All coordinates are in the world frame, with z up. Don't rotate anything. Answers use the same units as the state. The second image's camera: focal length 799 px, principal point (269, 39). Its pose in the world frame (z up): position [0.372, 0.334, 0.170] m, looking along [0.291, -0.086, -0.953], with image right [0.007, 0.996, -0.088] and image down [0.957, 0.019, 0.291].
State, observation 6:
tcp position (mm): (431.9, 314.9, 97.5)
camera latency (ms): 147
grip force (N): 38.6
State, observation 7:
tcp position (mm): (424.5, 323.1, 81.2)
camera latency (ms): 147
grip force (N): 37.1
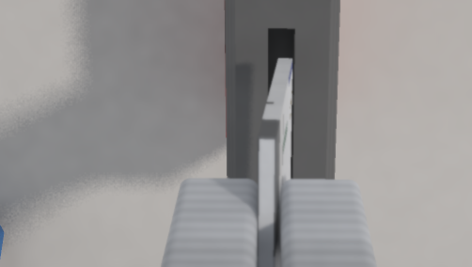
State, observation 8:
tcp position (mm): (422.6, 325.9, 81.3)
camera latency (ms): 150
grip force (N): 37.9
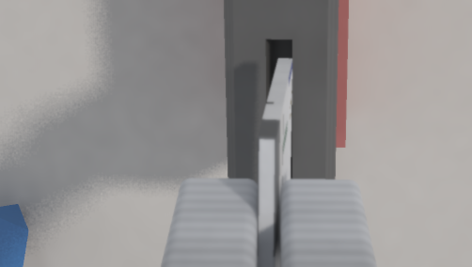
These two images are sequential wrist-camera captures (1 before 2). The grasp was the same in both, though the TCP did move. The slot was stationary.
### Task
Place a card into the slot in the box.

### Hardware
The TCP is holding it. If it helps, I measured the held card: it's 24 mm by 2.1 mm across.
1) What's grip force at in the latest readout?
37.9 N
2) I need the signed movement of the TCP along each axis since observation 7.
(-1.9, 2.8, 0.1)
